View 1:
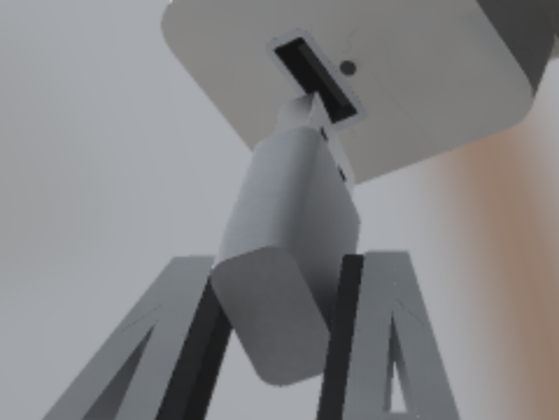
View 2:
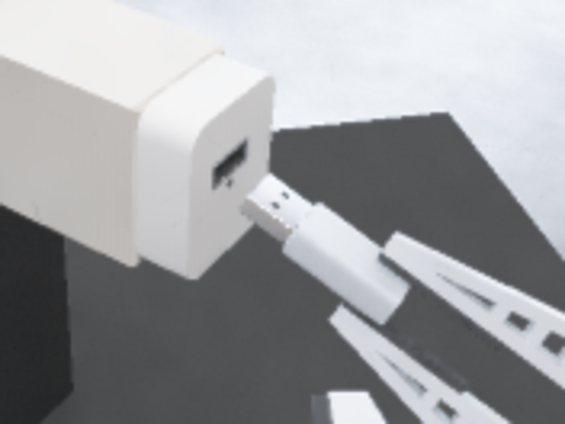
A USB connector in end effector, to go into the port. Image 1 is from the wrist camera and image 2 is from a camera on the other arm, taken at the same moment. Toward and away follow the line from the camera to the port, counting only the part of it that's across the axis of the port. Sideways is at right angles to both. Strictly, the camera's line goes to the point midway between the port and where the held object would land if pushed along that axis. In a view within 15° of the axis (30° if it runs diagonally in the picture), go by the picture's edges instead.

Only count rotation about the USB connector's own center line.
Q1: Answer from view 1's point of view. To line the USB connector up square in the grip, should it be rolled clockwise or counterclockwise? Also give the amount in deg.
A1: Clockwise, 19 degrees
